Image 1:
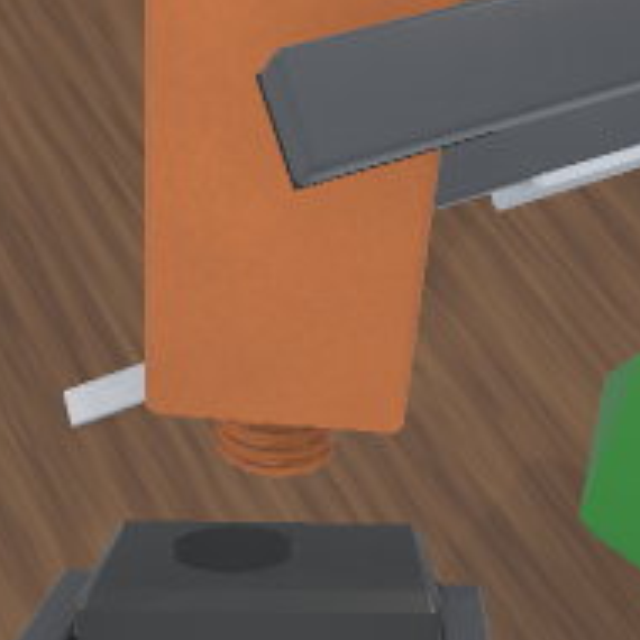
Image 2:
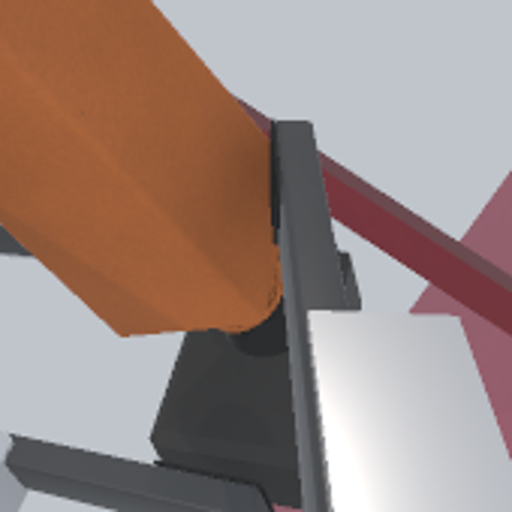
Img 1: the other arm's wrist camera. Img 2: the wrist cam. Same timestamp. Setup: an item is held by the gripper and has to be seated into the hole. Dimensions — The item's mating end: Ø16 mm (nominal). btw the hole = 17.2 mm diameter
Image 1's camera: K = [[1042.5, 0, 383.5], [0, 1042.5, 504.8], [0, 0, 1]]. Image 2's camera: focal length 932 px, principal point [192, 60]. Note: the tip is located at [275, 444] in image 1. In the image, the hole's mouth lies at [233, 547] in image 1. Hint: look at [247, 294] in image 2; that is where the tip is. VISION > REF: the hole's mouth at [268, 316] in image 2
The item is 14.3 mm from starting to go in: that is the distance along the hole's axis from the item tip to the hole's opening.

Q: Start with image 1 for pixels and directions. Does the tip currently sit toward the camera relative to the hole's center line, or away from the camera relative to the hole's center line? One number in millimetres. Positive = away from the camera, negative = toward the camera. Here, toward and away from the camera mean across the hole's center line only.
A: +0.5
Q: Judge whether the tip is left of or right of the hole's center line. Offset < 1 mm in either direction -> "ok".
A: right
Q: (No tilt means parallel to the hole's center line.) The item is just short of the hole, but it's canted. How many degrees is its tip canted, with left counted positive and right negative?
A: +3°
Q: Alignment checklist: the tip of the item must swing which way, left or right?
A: right
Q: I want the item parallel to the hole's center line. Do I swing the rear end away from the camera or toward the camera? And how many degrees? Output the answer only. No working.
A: away, 18°
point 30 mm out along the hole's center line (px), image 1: [231, 324]
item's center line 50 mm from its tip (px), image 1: [303, 41]
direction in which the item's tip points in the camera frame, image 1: [-0.12, 0.80, 0.59]
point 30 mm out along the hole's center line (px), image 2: [230, 209]
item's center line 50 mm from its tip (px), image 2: [68, 105]
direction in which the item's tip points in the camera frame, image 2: [0.55, 0.67, 0.49]
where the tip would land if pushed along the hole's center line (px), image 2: [265, 342]
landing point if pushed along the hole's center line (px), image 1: [274, 546]
